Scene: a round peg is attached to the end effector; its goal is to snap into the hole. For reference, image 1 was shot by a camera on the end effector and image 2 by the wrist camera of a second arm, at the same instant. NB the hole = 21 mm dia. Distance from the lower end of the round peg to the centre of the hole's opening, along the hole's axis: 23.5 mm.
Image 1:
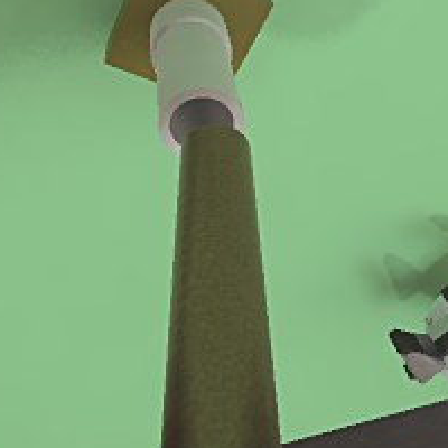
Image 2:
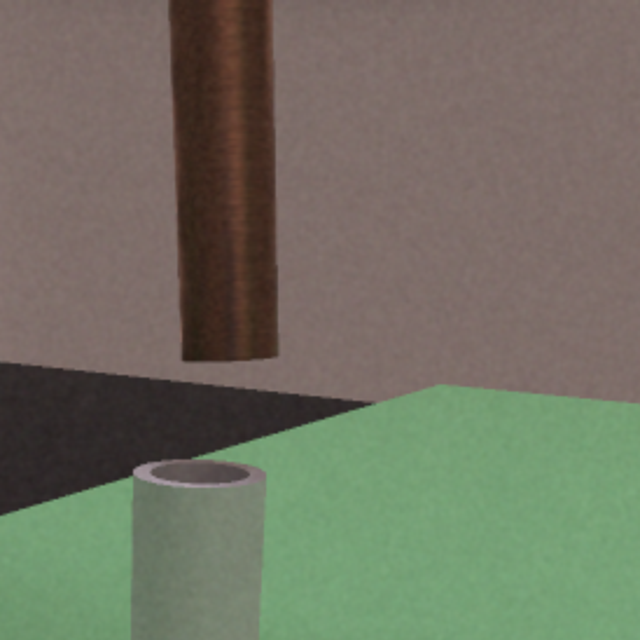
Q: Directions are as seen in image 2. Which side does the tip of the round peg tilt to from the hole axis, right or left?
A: Right

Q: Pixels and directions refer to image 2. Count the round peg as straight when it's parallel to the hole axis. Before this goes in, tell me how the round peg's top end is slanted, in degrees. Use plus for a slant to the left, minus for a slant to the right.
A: +3.7°

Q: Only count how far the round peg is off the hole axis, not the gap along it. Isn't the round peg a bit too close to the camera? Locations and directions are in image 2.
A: No

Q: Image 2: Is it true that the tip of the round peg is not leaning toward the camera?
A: No

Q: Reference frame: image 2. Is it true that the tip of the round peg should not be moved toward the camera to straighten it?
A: Yes
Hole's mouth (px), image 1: (202, 125)
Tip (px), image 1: (216, 153)
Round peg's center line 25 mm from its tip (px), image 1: (217, 212)
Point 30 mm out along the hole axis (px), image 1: (210, 183)
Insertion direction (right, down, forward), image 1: [-0.20, -0.59, 0.78]
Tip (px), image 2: (229, 358)
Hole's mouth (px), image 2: (199, 472)
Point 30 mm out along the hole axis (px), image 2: (204, 326)
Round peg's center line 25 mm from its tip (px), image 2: (226, 231)
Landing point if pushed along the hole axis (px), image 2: (225, 470)
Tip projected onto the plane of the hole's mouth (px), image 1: (208, 110)

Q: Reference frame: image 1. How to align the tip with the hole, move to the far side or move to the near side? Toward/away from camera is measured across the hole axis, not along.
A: Far side
